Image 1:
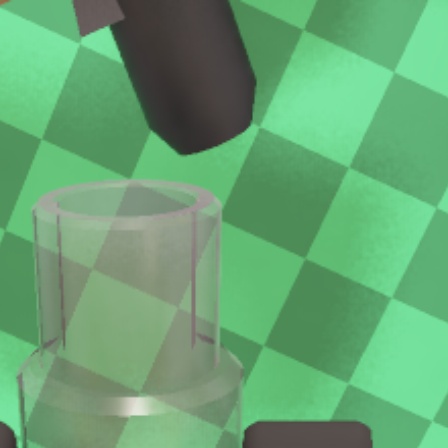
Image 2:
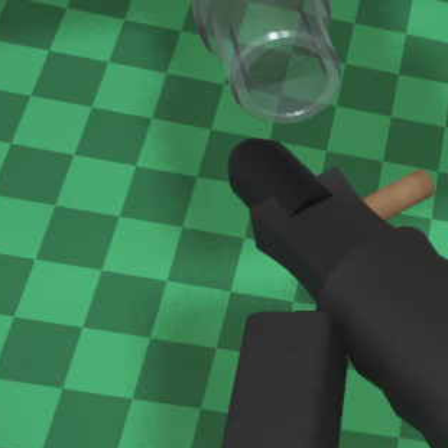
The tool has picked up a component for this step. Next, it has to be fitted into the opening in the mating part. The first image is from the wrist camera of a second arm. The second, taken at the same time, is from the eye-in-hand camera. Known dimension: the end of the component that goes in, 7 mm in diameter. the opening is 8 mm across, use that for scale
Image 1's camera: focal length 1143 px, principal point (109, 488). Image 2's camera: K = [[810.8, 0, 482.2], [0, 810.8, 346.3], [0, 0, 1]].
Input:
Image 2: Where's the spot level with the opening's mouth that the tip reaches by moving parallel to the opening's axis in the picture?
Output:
(244, 145)

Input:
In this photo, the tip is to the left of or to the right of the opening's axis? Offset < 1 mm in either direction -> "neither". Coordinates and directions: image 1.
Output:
right

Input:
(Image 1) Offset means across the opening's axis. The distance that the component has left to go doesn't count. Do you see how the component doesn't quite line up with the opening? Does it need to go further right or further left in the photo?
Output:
It needs to go further left.

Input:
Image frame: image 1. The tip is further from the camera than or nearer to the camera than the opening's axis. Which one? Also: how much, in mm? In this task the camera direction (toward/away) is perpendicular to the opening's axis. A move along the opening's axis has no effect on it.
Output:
7.0 mm further

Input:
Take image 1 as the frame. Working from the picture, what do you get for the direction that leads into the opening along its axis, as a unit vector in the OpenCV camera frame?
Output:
[0.03, 0.89, 0.46]

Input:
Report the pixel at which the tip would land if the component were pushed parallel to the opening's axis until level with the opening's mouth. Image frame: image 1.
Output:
(214, 171)

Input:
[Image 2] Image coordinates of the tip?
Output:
(248, 158)

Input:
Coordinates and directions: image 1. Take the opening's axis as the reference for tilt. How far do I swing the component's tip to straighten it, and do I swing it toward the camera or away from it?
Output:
2°, toward the camera

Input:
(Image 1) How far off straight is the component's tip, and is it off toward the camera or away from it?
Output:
2°, away from the camera

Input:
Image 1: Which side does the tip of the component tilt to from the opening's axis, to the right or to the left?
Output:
right

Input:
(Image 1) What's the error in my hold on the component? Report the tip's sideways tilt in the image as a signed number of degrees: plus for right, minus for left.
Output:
21°

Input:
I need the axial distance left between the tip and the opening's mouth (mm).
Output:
2.0

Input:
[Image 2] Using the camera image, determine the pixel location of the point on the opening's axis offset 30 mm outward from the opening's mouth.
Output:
(371, 318)

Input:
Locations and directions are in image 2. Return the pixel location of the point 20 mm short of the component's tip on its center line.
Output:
(366, 276)

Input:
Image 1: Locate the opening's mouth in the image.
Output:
(126, 198)

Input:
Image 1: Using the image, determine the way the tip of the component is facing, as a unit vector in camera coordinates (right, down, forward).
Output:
[0.39, 0.81, 0.43]

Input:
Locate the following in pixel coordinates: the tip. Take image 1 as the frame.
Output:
(214, 137)

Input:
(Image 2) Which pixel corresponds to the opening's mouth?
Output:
(287, 82)
